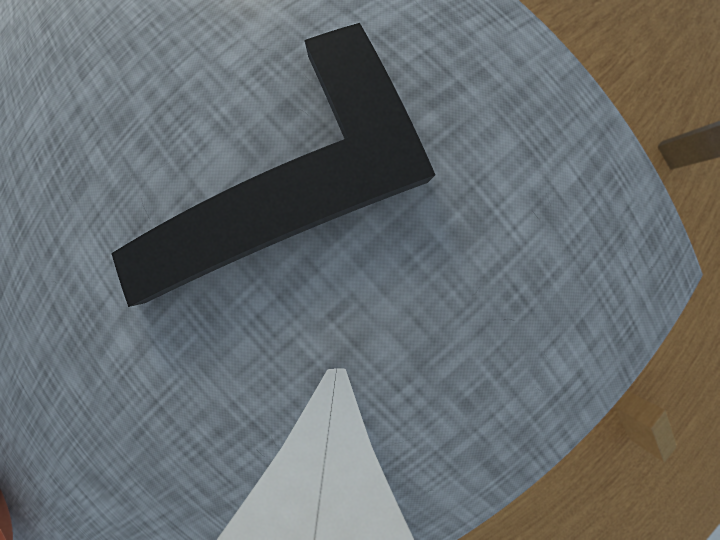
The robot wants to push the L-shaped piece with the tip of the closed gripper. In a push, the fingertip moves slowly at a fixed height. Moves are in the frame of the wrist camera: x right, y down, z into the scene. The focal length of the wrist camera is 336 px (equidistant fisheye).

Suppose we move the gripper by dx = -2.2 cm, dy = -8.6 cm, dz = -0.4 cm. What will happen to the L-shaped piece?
It slides along with almost no turn.
